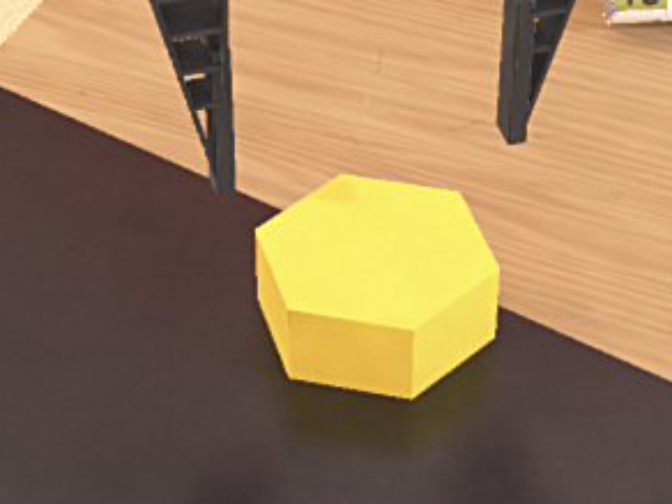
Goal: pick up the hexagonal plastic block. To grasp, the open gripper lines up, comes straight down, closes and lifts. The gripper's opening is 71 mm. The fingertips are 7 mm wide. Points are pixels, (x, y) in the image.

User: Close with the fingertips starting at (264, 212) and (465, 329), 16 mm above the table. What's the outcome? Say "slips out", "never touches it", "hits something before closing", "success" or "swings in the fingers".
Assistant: success
